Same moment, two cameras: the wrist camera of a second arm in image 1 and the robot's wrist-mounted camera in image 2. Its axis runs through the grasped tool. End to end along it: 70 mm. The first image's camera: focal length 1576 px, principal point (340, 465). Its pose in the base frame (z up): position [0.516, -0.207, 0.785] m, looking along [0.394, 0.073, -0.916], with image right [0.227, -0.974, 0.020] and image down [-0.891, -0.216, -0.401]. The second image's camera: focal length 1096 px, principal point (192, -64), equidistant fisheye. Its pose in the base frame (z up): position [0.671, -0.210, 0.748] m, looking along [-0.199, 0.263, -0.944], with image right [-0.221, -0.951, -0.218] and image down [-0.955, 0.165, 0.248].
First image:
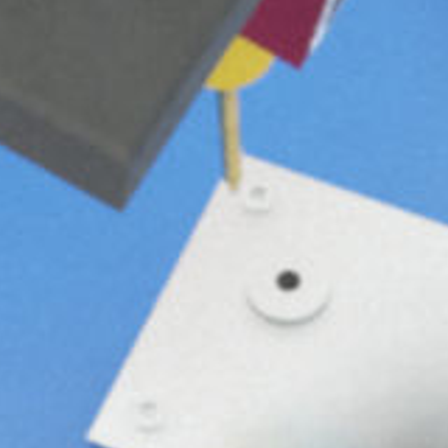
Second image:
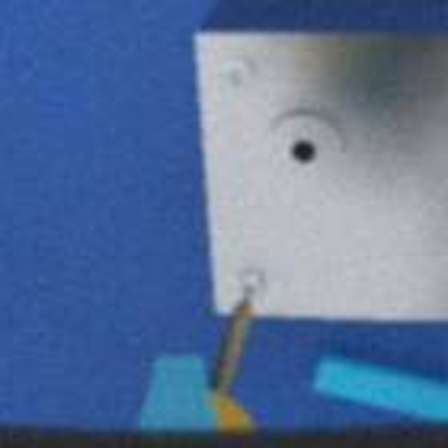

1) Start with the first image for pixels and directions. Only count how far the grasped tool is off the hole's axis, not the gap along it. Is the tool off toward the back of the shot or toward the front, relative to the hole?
Toward the front

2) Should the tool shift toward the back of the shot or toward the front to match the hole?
Toward the back

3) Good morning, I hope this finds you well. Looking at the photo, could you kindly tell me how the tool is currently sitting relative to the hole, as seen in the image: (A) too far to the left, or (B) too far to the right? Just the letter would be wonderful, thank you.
A

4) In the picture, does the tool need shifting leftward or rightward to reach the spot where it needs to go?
It needs shifting rightward.

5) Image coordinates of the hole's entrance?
(288, 280)

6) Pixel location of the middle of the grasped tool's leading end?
(234, 194)

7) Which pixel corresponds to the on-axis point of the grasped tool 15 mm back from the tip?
(228, 108)

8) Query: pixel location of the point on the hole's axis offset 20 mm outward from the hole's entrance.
(286, 190)

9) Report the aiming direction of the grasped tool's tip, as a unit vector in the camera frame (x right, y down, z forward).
[-0.02, 0.40, 0.92]

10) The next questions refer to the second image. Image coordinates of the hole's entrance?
(303, 151)

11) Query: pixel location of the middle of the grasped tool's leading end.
(248, 295)

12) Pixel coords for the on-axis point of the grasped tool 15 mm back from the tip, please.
(222, 371)

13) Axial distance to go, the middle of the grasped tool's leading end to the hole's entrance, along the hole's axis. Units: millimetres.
26 mm

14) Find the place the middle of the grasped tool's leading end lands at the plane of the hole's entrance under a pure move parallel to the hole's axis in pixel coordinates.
(281, 192)

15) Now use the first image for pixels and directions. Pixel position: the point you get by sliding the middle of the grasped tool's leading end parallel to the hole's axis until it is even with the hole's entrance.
(243, 313)
